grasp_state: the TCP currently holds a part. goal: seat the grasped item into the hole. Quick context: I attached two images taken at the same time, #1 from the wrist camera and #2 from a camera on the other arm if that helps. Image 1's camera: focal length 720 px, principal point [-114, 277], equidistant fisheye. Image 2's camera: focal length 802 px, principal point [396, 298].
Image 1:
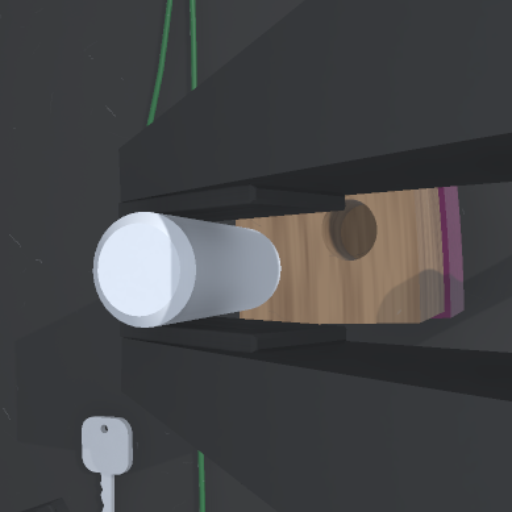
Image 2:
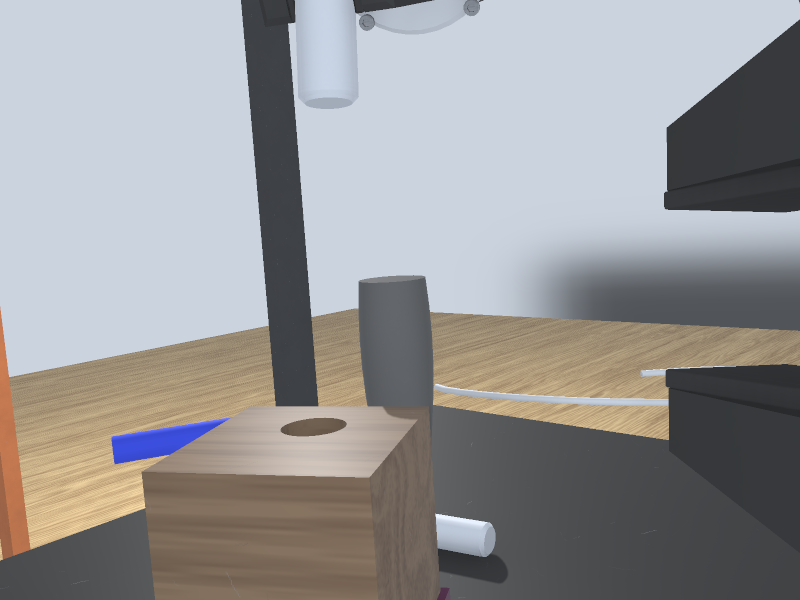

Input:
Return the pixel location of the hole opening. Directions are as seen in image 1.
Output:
[349, 229]
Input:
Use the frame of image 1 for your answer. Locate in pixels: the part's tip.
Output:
[244, 268]
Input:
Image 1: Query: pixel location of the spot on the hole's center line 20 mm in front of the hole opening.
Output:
[327, 226]
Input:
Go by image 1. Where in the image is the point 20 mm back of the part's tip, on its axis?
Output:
[204, 269]
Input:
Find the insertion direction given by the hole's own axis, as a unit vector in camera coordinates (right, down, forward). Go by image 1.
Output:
[0.79, -0.02, 0.62]
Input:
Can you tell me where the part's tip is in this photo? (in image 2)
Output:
[328, 103]
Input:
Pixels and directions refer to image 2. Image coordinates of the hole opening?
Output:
[313, 426]
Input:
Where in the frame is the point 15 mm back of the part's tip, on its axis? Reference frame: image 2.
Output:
[326, 35]
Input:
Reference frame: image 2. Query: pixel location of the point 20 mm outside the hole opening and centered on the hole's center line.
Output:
[306, 341]
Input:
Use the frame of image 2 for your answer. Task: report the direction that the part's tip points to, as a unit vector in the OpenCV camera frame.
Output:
[0.04, 1.00, 0.00]
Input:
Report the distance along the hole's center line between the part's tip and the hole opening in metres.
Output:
0.0728 m
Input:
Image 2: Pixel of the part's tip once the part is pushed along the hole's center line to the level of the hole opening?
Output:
[352, 426]
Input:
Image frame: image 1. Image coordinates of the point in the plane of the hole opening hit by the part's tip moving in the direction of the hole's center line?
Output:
[354, 267]
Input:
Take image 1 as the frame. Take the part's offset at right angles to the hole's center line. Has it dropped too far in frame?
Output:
Yes
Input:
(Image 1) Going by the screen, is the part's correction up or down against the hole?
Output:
The correction is up on the screen.
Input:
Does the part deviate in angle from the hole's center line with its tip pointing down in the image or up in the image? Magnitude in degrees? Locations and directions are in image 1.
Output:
0°
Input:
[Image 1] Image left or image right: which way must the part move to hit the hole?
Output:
Image left
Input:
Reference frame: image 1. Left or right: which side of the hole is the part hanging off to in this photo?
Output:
right
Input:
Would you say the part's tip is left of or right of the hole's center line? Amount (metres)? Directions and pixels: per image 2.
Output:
Right, 0.0090 m
